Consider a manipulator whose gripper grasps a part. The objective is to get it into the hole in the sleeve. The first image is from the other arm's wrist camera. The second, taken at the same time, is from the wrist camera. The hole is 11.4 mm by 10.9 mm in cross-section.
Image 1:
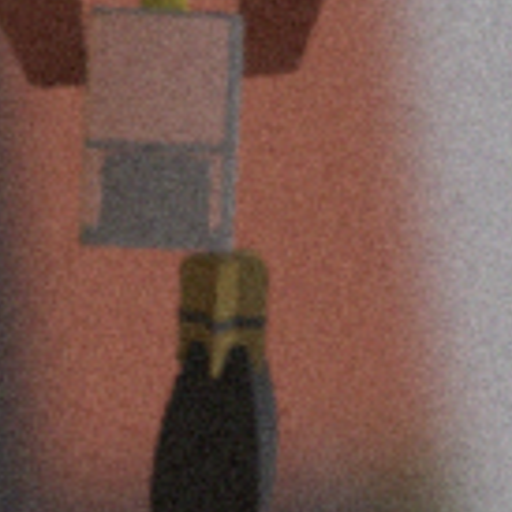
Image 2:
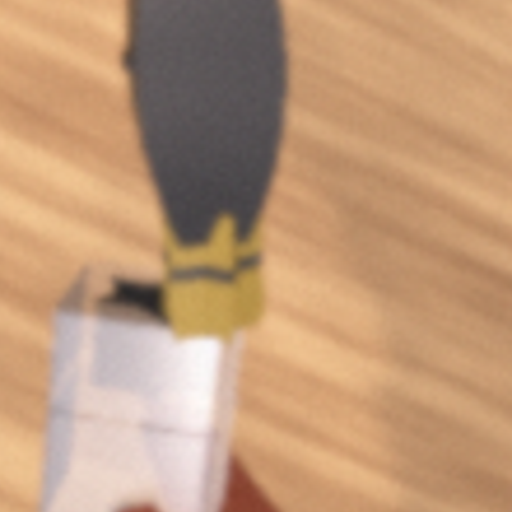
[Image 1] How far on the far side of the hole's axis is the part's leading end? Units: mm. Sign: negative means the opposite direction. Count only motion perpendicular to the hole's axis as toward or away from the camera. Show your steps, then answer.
Image 1: tip at [227, 255], hole at [152, 237]
Image 2: tip at [211, 328], hole at [155, 296]
Let g be the gap along the axis, d the offset away from image 1's camera, and s the offset to the right in image 1
s ≈ 7.8 mm
In image 1 it looks 1.4 mm out along the axis: 0.99 g - 0.14 d = 1.4
In image 2 it looks 5.3 mm across the axis (right is positive): -1.0 d - 0.07 s = 5.3
Solving: g = 0.6 mm, d = -5.8 mm
Answer: -5.8
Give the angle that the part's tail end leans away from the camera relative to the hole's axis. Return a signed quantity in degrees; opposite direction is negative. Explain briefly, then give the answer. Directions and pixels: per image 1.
Tip at [227, 255]
20 mm back along its center line: [218, 433]
If it were straight, that would be at [215, 442]
The difference has a component of 7.3 px further from the camera
At about 2.84 px/mm, that's 7.3 / 2.84 = 2.6 mm
Its tail end leans asin(2.6 / 20) = 7° that way, so its tip points nearer to the camera
Answer: 7
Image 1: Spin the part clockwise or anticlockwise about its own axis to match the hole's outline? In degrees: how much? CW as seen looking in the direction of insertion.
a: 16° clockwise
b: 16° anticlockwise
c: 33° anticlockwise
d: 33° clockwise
a
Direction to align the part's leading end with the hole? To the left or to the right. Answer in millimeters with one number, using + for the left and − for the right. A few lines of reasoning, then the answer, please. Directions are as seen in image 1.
Tip at [227, 255], hole at [152, 237]
Gap along the axis ≈ 0.6 mm
Pushed straight in, it lands at [227, 249]
Its miss has a component of 75.8 px to the right
Scale that way ≈ 9.66 px/mm
Offset = 75.8 / 9.66 = 7.8 mm
Answer: 7.8
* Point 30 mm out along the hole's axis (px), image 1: [138, 501]
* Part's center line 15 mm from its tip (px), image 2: [207, 168]
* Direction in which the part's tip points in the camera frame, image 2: [0.04, 0.99, 0.14]
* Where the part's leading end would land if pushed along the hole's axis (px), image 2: [211, 334]
